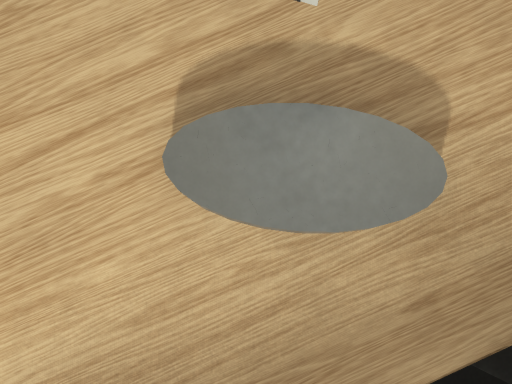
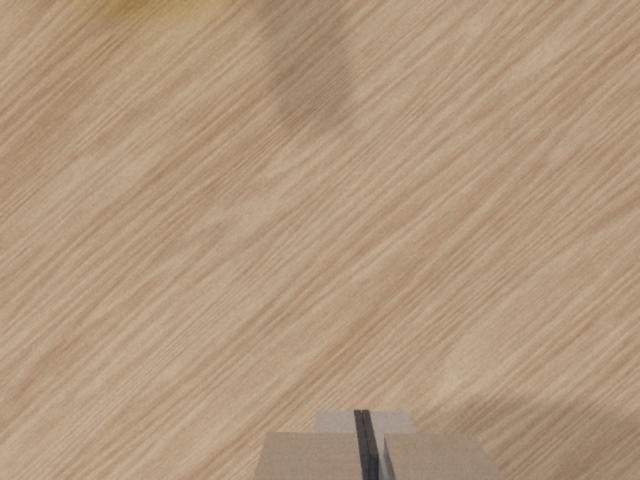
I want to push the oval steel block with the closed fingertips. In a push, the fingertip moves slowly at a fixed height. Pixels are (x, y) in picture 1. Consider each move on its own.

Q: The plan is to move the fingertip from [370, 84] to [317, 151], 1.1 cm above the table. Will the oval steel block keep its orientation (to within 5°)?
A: Yes.

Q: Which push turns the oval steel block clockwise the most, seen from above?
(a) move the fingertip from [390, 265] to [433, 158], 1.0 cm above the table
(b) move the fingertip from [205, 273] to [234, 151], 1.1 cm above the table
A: (b)

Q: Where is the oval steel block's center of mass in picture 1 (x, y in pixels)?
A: [302, 169]
